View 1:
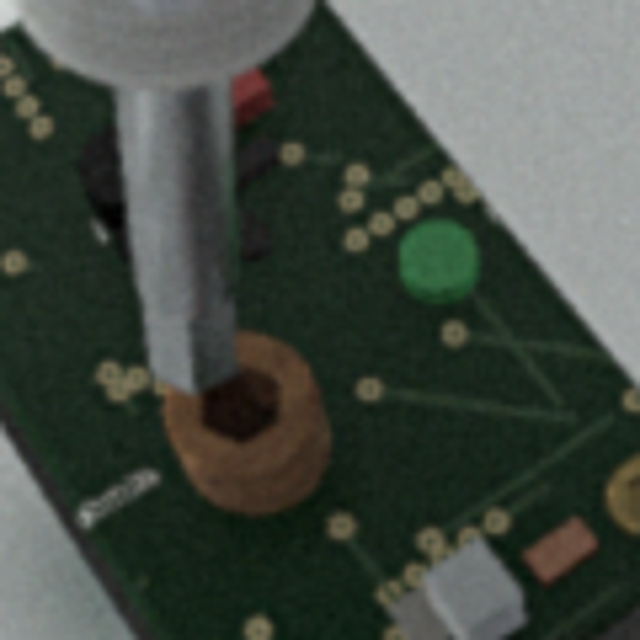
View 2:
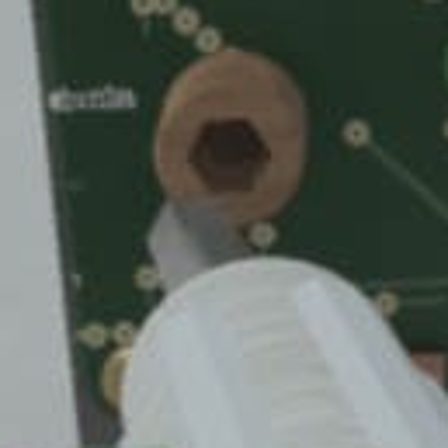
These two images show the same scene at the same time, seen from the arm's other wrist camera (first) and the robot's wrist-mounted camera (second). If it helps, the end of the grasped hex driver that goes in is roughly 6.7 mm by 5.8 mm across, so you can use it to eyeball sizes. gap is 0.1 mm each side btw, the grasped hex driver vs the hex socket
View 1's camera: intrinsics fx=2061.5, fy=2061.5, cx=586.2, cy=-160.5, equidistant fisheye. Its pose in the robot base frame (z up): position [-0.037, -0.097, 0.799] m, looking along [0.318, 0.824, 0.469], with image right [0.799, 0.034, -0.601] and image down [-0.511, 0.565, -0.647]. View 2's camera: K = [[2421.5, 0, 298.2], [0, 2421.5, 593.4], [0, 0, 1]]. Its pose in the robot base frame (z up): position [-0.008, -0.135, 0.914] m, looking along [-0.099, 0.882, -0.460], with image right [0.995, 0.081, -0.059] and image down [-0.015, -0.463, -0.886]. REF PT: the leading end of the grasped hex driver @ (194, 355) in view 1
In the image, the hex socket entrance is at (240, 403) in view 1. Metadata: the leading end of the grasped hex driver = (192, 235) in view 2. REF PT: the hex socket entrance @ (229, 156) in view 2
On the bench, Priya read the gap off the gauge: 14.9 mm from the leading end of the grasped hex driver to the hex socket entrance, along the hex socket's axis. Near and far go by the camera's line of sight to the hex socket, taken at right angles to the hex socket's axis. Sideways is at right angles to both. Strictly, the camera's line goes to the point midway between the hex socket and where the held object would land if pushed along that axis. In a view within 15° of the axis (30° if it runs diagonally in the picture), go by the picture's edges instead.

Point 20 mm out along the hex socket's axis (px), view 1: (198, 297)
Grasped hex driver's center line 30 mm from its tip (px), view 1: (172, 80)
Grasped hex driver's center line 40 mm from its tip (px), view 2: (264, 400)
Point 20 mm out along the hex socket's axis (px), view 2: (214, 240)
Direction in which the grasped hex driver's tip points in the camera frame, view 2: [-0.15, -0.38, 0.91]
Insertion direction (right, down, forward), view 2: [0.03, -0.46, 0.89]
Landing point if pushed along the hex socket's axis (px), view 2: (204, 172)
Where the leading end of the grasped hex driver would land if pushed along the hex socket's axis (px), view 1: (226, 430)
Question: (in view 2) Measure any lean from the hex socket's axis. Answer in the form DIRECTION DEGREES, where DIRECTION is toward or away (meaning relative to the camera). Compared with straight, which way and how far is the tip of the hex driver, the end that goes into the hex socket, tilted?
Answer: away 7.0
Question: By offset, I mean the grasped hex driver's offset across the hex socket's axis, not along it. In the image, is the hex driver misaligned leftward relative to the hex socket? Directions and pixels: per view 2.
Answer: Yes
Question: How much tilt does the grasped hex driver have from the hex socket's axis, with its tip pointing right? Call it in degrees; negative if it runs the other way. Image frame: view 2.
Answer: -8.9
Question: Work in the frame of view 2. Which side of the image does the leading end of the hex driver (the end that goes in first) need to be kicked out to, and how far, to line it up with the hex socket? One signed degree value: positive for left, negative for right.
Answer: -8.9°
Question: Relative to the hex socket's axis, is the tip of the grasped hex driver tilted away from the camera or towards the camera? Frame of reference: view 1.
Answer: Towards
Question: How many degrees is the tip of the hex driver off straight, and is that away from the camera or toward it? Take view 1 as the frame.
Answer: 6.5°, toward the camera
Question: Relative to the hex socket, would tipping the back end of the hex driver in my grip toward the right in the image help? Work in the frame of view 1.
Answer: No
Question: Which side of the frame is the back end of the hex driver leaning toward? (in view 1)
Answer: Right
